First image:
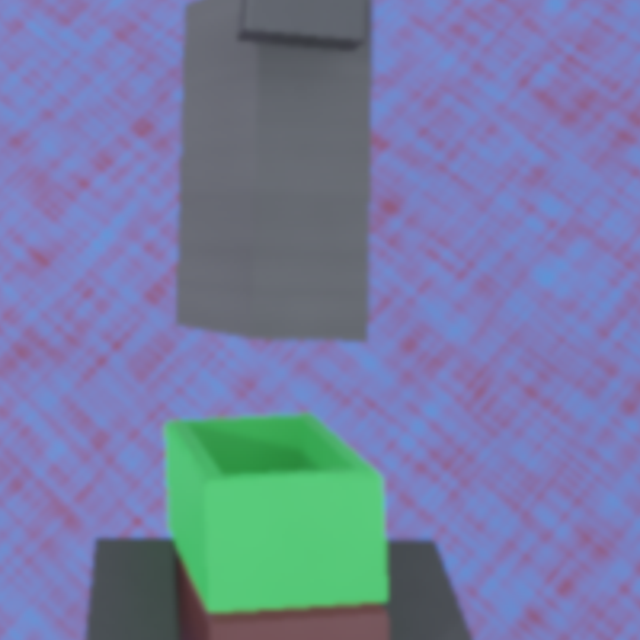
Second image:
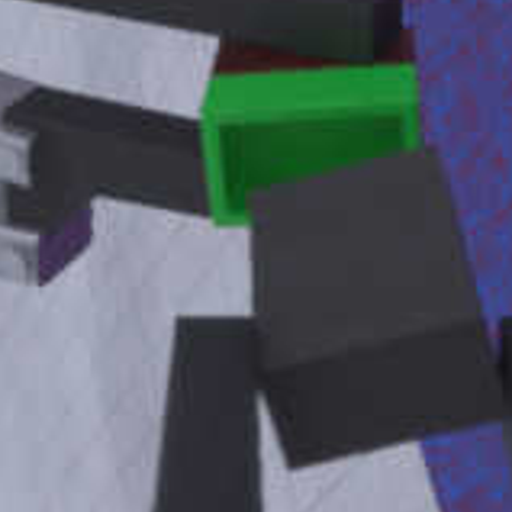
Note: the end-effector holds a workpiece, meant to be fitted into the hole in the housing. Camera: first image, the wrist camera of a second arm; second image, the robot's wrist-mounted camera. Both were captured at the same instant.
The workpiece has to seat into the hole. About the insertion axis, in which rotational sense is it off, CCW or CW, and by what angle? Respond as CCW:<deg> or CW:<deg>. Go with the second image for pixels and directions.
CCW:10

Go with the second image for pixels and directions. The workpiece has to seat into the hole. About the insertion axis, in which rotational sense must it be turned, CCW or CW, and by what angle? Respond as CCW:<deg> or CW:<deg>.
CW:10

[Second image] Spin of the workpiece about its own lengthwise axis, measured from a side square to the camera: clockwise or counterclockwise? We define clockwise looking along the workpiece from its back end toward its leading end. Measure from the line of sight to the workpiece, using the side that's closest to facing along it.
counterclockwise

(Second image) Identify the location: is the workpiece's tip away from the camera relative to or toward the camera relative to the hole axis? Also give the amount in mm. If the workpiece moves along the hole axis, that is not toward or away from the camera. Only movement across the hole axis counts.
away, 0.6 mm

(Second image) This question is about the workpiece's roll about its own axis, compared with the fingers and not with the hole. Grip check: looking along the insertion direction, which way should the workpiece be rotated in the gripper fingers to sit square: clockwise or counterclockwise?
Clockwise

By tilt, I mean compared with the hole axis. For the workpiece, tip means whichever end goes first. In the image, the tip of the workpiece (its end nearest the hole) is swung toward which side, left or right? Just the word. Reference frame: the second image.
left

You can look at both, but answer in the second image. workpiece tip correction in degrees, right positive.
6

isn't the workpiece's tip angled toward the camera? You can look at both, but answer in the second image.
yes

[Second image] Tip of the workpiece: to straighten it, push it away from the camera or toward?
Away
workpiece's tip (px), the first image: (266, 333)
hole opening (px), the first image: (264, 443)
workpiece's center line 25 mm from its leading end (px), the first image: (272, 54)
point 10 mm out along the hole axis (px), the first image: (260, 326)
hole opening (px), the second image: (313, 165)
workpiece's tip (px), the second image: (354, 210)
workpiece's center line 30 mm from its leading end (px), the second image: (382, 391)
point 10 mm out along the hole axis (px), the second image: (309, 206)
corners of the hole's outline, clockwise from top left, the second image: (216, 125), (402, 114), (410, 205), (227, 214)
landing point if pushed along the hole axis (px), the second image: (355, 174)
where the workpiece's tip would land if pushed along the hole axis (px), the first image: (269, 431)

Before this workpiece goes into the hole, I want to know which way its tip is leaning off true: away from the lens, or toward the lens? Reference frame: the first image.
Toward the lens

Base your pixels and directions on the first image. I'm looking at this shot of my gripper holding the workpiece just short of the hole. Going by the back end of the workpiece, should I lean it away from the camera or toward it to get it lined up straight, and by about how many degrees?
Toward the camera, 6°

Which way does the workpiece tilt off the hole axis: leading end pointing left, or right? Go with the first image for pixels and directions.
left
